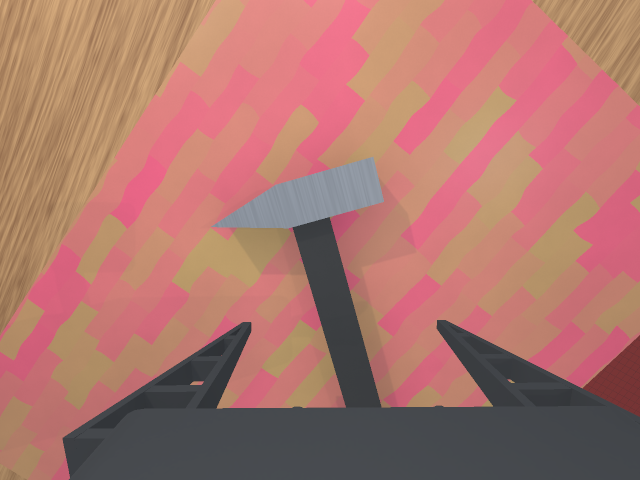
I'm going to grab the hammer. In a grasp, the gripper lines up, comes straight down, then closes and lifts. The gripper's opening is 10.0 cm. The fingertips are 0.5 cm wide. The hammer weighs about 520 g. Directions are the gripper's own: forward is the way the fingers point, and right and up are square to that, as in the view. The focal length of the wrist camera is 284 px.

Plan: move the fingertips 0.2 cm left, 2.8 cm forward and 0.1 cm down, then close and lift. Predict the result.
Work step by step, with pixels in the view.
Open fingertips: [258, 307] and [415, 305]
Their height above the table: 2.6 cm
Way in: clear.
Between the pads: nothing. They close 0.6 cm short of it.
Answer: The fingers miss it, and close on air.

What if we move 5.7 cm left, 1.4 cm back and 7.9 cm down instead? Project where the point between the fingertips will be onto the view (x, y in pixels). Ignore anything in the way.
[240, 474]

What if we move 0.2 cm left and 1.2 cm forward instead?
[337, 315]

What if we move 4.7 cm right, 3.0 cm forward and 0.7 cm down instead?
[413, 313]

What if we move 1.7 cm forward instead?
[341, 312]
